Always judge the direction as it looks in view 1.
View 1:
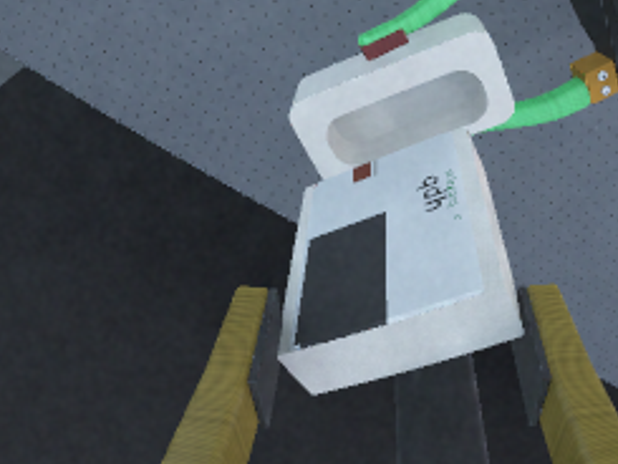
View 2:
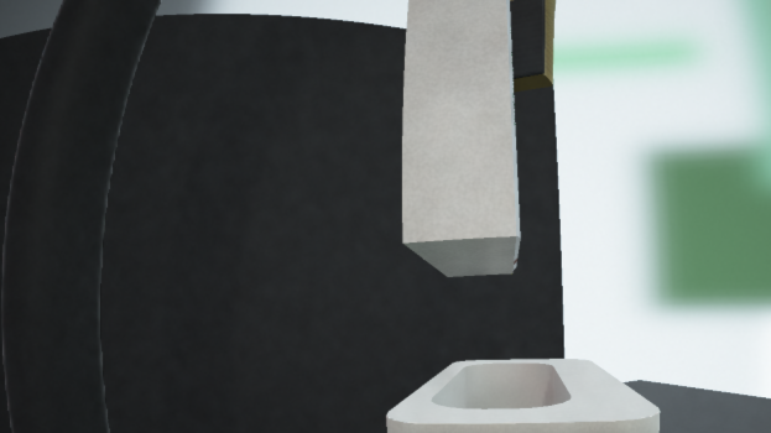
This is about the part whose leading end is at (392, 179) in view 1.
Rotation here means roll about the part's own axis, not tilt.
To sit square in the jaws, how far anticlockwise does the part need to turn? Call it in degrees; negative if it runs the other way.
-24
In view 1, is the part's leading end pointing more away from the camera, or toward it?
away
